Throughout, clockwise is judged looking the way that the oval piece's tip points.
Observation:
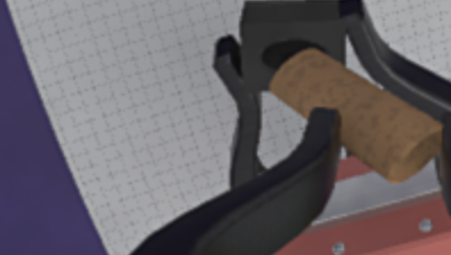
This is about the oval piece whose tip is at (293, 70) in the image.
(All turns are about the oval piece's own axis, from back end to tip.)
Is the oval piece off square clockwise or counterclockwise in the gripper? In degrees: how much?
Counterclockwise, 27°
